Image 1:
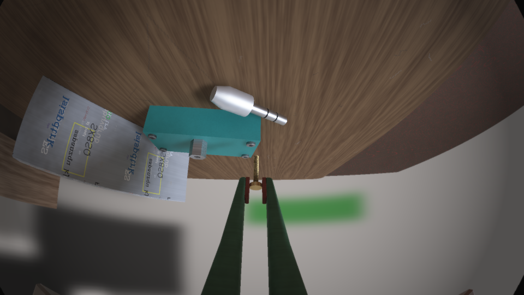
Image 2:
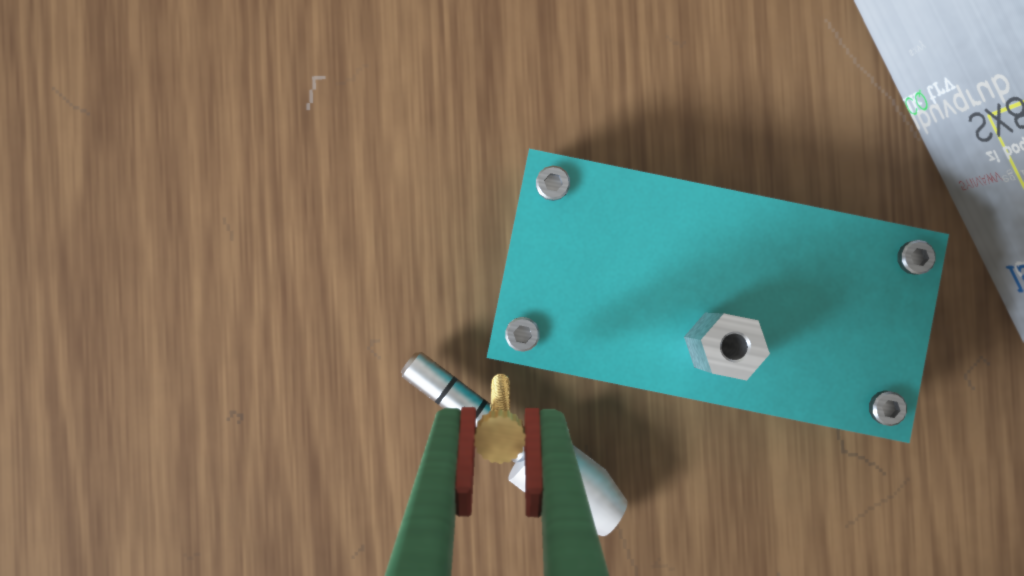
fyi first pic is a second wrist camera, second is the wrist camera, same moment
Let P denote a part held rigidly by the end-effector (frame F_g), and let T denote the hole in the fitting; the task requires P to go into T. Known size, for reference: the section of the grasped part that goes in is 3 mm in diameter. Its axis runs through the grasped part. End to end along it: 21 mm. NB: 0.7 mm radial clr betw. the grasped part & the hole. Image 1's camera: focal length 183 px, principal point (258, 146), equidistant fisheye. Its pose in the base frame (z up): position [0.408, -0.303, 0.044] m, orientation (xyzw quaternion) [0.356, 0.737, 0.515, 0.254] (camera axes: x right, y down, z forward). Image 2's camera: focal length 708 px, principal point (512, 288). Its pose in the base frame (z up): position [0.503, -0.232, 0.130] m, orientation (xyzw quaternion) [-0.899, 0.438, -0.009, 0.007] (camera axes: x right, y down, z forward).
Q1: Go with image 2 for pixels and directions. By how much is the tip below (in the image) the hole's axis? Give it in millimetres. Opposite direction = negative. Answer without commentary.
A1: 6
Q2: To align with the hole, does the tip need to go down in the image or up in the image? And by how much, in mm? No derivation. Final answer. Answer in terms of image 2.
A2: 6 mm up
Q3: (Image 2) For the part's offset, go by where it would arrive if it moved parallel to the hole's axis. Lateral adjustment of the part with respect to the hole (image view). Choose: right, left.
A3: Right
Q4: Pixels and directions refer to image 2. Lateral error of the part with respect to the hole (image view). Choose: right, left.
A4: Left
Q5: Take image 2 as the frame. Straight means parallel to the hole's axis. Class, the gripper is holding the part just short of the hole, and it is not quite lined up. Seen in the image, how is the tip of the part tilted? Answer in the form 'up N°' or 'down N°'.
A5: up 16°
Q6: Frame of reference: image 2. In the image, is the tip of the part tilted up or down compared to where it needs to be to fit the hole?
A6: up
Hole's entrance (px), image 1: (197, 157)
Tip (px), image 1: (256, 156)
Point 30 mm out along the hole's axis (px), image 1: (193, 203)
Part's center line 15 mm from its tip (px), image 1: (255, 178)
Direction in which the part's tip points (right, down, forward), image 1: [0.01, -0.81, 0.59]
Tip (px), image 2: (500, 381)
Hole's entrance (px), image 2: (735, 346)
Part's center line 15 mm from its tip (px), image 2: (500, 422)
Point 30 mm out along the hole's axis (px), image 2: (814, 361)
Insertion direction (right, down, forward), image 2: [-0.01, 0.02, 1.00]
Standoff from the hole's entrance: 1 mm
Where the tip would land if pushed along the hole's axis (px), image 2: (500, 381)
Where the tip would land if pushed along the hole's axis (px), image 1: (256, 155)
